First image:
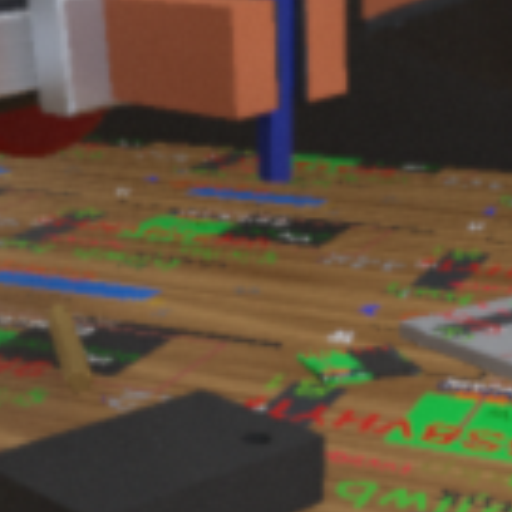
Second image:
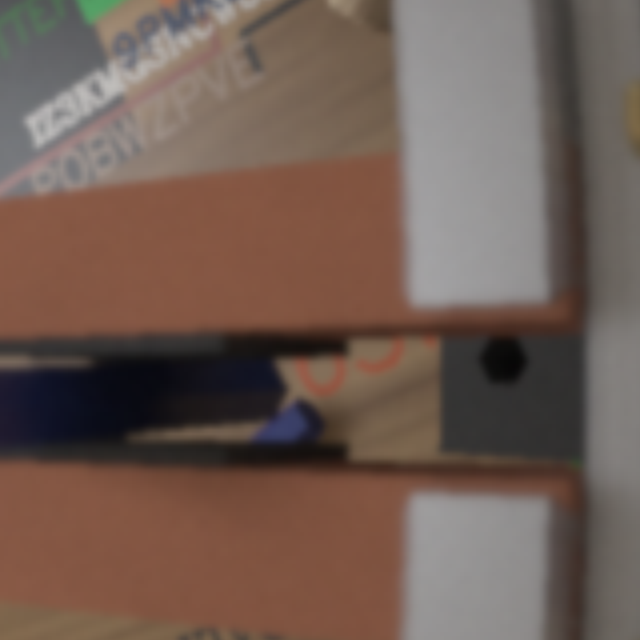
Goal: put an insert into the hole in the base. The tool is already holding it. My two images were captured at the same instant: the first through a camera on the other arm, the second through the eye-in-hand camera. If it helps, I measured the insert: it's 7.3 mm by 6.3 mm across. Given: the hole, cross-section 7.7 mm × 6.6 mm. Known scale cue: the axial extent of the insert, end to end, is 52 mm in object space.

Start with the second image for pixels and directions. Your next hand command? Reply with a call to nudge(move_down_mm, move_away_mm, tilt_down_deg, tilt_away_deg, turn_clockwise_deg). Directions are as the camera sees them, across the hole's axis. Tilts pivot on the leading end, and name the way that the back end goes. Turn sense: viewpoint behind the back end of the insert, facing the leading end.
nudge(0.6, -4.5, 2, 0, 3)
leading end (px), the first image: [275, 179]
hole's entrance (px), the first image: [257, 438]
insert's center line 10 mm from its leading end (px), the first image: [275, 130]
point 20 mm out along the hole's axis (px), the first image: [258, 355]
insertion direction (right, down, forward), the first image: [-0.01, 0.90, 0.43]
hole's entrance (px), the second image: [503, 360]
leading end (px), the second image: [258, 389]
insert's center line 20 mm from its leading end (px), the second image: [142, 397]
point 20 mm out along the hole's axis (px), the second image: [449, 368]
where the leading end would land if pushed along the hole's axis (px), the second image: [472, 360]
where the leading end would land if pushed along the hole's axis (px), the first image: [271, 443]
